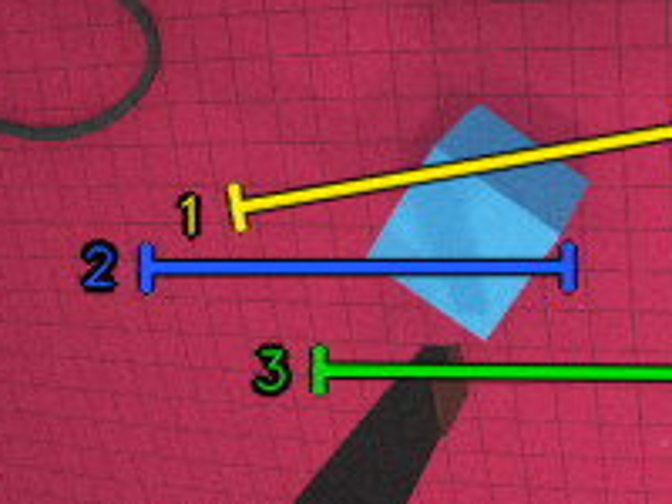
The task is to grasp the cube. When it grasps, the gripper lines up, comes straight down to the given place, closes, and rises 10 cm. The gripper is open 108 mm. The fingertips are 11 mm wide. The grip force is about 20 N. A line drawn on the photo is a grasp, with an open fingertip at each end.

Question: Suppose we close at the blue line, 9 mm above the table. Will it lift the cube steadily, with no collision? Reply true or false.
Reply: false
